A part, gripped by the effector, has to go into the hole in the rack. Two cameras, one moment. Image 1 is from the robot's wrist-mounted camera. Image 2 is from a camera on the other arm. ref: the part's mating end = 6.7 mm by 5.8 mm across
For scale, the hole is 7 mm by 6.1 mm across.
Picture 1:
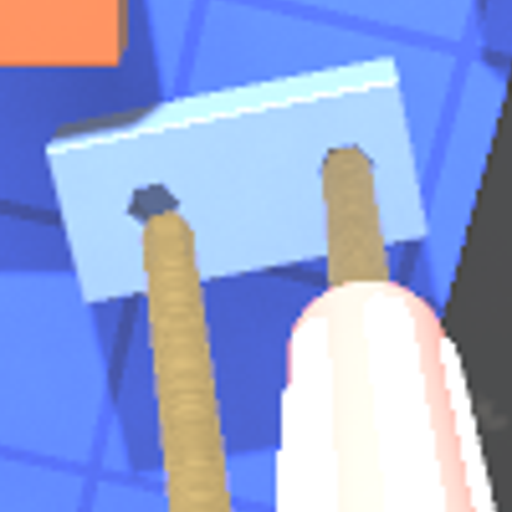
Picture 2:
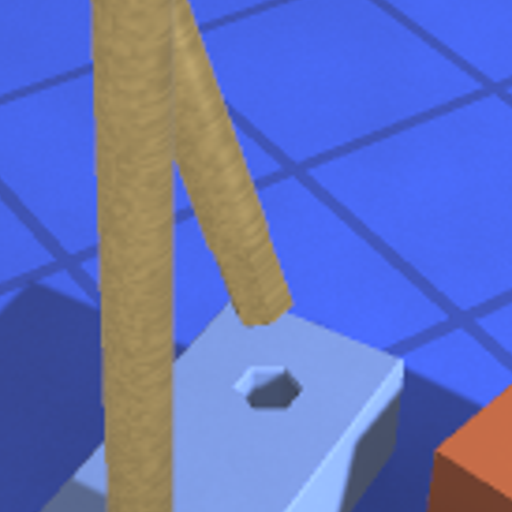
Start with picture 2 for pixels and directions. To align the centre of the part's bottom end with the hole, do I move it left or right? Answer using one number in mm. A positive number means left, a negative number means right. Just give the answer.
-0.8
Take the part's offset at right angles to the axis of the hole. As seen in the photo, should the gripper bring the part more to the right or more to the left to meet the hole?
It should bring it more to the right.
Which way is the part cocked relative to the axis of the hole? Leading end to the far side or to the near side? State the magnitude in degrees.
Near side, 7°
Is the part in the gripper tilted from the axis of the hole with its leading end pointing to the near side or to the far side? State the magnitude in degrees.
Near side, 7°
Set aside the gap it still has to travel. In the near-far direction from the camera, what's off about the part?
It's too near the camera.
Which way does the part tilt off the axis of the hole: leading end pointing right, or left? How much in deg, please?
Right, 19°
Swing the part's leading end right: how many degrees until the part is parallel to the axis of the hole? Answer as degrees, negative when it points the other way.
-19
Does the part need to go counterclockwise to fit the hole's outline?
Yes
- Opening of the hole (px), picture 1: (153,209)
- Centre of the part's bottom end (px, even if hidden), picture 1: (166,230)
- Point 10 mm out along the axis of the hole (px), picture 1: (148,230)
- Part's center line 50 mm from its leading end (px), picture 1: (198,495)
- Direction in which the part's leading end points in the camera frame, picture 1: [-0.11, -0.66, 0.75]
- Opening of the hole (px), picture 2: (268,387)
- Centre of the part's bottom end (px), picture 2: (265,310)
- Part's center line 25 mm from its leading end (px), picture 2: (193,114)
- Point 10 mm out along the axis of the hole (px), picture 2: (271,322)
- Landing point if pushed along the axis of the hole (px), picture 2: (261,405)
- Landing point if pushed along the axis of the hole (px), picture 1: (173,200)
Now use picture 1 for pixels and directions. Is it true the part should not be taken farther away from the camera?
No
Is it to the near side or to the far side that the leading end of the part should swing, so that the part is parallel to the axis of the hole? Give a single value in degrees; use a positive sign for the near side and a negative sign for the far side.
-17
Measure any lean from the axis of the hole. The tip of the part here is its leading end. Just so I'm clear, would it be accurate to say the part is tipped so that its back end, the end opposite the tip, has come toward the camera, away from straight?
No
